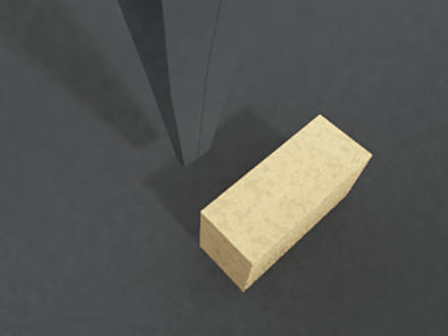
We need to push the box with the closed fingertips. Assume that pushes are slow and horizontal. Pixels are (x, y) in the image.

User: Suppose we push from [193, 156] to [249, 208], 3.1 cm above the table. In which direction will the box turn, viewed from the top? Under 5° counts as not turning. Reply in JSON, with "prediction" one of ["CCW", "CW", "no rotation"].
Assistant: {"prediction": "CCW"}
